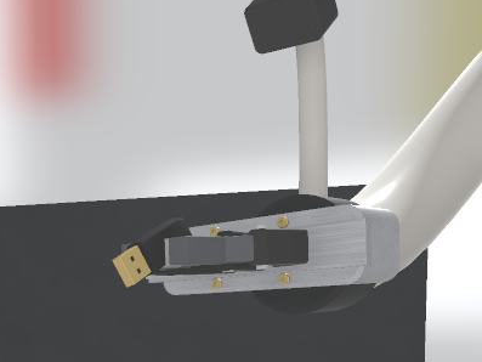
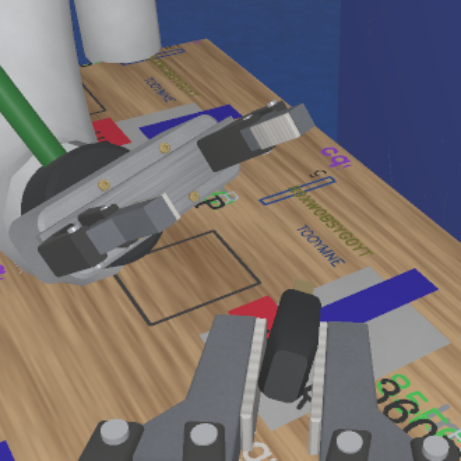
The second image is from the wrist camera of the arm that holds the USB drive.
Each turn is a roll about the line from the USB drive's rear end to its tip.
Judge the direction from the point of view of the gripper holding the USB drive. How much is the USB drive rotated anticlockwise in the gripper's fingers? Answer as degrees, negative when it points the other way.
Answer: -14

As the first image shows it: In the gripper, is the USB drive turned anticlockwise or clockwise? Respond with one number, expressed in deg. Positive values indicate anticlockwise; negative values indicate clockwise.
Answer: 14

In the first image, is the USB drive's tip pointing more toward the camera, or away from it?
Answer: Toward

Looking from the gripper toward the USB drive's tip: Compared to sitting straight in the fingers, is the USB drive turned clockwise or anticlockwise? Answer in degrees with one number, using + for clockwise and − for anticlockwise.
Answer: 14
